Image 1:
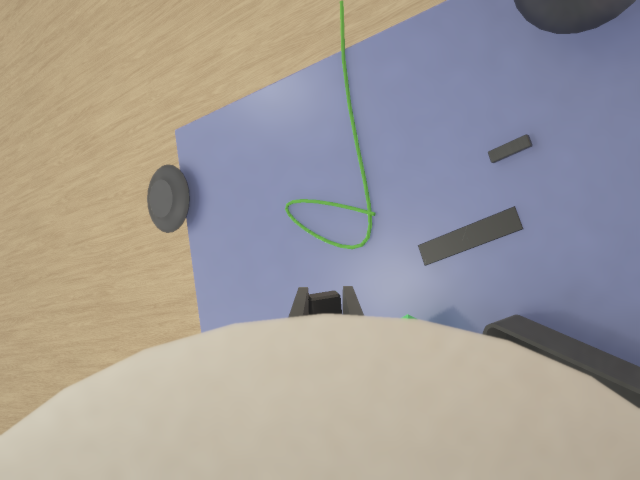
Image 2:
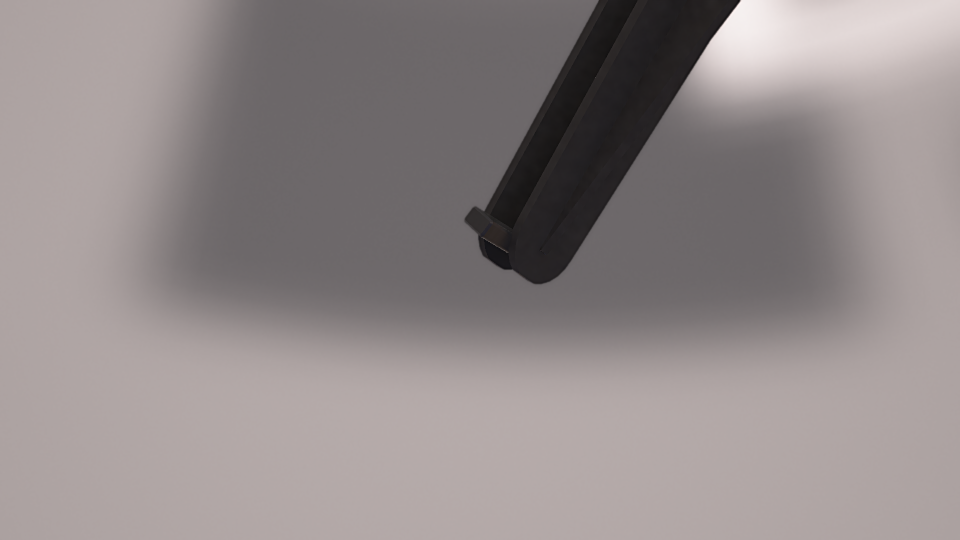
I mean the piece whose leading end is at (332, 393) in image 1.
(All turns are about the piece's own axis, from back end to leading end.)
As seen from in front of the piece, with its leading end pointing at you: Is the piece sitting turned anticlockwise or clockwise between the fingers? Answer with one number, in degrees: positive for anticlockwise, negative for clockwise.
-13
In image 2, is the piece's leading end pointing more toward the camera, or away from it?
toward
